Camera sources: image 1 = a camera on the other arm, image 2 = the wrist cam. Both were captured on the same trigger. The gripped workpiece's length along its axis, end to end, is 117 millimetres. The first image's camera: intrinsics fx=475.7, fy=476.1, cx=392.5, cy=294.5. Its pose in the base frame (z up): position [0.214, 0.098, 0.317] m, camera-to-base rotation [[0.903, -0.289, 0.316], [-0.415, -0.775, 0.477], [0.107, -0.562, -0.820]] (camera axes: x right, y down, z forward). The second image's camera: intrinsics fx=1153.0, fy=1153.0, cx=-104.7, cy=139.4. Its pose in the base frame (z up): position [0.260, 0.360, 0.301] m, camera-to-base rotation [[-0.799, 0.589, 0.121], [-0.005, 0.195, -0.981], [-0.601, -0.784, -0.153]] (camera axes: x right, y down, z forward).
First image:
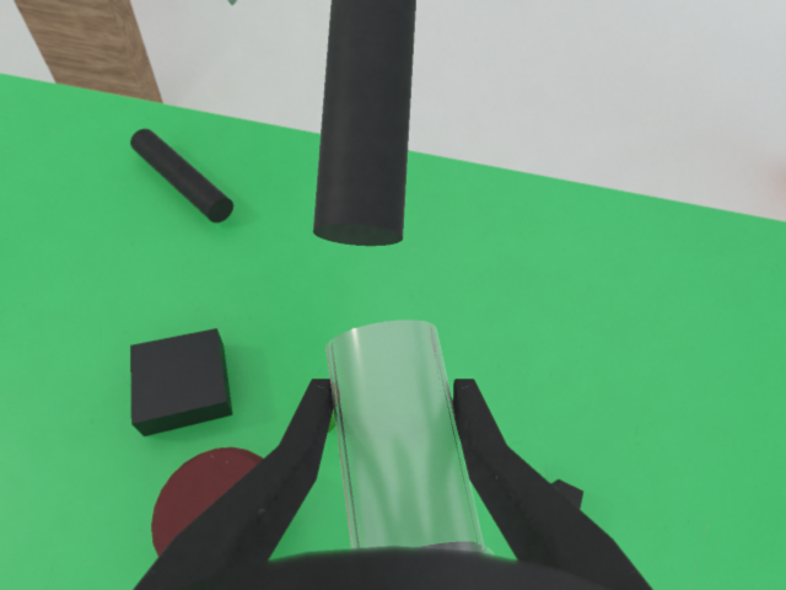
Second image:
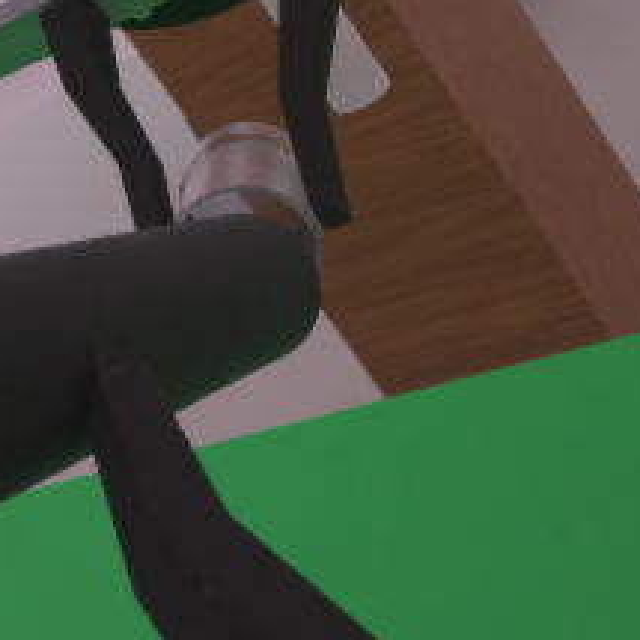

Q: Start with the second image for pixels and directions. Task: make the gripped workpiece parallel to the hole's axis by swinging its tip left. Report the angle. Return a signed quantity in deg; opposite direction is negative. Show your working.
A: Tip at (243, 288)
50 mm back along its center line: (112, 332)
If it were straight, that would be at (236, 403)
The difference has a component of 128.8 px left
At about 8.11 px/mm, that's 128.8 / 8.11 = 15.9 mm
Its rear end leans asin(15.9 / 50) = 19° that way, so its tip points right
Final answer: 19
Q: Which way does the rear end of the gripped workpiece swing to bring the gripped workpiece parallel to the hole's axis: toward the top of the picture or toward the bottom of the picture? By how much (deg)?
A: down, 7°
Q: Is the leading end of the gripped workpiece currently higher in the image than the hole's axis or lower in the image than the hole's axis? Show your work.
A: Tip at (243, 288), hole at (244, 259)
Gap along the axis ≈ 29.7 mm
Pushed straight in, it lands at (246, 243)
Its miss has a component of 15.6 px toward the top of the picture
Scale that way ≈ 5.12 px/mm
Offset = 15.6 / 5.12 = 3.0 mm
Final answer: higher
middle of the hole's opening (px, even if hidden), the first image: (381, 340)
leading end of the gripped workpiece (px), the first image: (358, 236)
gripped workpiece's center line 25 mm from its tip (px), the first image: (364, 149)
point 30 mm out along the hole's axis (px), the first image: (364, 238)
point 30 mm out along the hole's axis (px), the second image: (241, 306)
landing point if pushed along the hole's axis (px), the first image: (375, 338)
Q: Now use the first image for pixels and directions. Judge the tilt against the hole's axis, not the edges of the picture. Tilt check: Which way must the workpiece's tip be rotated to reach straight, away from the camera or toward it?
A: The tip must be rotated 15° toward the camera.
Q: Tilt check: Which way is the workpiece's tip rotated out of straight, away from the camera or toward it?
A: The tip is rotated 15° away from the camera.
